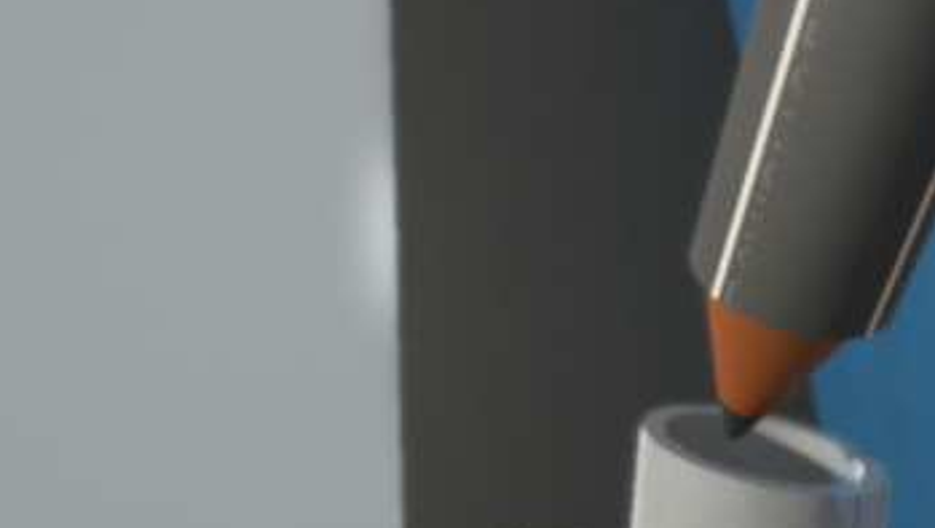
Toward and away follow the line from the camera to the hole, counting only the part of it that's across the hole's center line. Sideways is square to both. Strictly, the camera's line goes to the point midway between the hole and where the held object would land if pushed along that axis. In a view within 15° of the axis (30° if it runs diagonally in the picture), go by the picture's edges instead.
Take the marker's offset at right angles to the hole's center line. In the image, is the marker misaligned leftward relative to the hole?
Yes

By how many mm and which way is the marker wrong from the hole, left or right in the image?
1.7 mm left

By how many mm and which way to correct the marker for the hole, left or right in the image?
1.7 mm right

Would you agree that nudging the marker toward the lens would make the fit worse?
Yes

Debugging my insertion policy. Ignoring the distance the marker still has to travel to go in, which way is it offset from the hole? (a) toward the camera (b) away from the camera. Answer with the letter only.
a

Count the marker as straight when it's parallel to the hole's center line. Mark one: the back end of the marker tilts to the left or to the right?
right

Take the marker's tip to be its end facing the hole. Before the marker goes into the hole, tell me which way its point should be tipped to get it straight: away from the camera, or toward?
Toward

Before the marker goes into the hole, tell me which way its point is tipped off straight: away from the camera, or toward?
Away

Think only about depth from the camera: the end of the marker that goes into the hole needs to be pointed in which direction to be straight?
Toward the camera
